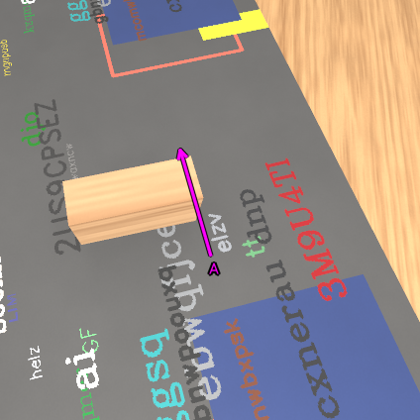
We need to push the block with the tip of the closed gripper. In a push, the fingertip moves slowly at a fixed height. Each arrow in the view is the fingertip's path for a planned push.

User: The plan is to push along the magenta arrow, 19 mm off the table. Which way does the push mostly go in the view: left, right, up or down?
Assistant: up

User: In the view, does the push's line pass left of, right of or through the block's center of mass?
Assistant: Right of it

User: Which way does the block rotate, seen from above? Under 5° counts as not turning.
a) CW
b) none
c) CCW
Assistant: c
